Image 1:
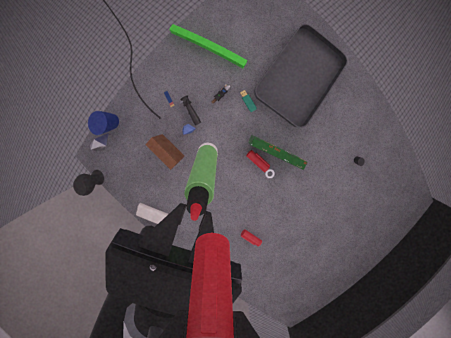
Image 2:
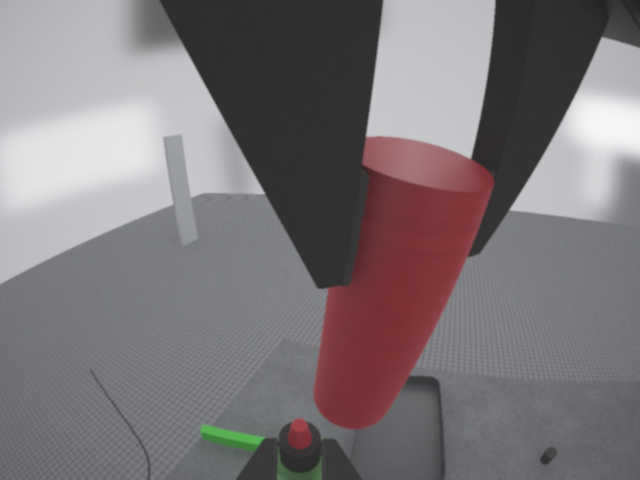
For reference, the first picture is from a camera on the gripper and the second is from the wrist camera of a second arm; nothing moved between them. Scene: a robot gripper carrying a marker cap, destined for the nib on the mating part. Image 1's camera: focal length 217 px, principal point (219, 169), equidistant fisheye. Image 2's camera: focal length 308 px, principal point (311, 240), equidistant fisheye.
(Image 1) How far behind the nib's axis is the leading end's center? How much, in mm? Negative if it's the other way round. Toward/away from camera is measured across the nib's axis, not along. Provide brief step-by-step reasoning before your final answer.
Image 1: leading end at (212, 244), nib at (194, 217)
Image 2: leading end at (352, 394), nib at (299, 425)
Let g be the gap along the axis, d the offset away from image 1's camera, and s the offset to the right in image 1
s ≈ 12.8 mm
In image 1 it looks 12.9 mm out along the axis: 0.62 g + 0.78 d - 0.06 s = 12.9
In image 2 it looks 7.1 mm out along the axis: 0.41 g - 0.9 d + 0.15 s = 7.1
Solving: g = 18.6 mm, d = 2.7 mm
Answer: +2.7

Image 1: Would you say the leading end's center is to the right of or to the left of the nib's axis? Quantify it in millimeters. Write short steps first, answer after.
Leading end at (212, 244), nib at (194, 217)
Gap along the axis ≈ 18.5 mm
Pushed straight on, it lands at (214, 223)
Its miss has a component of 20.4 px to the right
Scale that way ≈ 1.59 px/mm
Offset = 20.4 / 1.59 = 12.8 mm
Answer: Right, 12.8 mm

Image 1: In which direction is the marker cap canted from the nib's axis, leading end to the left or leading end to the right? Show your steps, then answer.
Leading end at (212, 244)
50 mm back along its center line: (210, 327)
If it were straight, that would be at (206, 325)
The difference has a component of 4.2 px to the right
At about 2.44 px/mm, that's 4.2 / 2.44 = 1.7 mm
Its tail end leans asin(1.7 / 50) = 2° that way, so its leading end points to the left
Answer: Left

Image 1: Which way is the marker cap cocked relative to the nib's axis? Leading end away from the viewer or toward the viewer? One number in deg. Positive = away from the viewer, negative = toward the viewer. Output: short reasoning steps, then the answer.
Leading end at (212, 244)
50 mm back along its center line: (210, 327)
If it were straight, that would be at (206, 325)
The difference has a component of 2.4 px away from the viewer
At about 0.91 px/mm, that's 2.4 / 0.91 = 2.6 mm
Its tail end leans asin(2.6 / 50) = 3° that way, so its leading end points toward the viewer
Answer: -3

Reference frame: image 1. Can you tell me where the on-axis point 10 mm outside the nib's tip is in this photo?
(192, 228)

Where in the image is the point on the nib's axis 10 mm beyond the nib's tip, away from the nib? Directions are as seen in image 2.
(298, 410)

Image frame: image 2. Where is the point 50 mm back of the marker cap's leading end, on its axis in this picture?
(409, 208)

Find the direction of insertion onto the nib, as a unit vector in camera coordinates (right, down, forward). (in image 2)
[-0.02, 0.85, 0.52]

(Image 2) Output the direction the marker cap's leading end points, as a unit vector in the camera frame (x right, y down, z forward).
[-0.06, 0.83, 0.56]

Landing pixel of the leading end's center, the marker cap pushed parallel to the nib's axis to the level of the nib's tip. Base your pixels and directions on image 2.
(344, 424)

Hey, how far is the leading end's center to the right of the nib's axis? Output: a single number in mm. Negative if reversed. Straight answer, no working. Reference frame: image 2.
+12.9
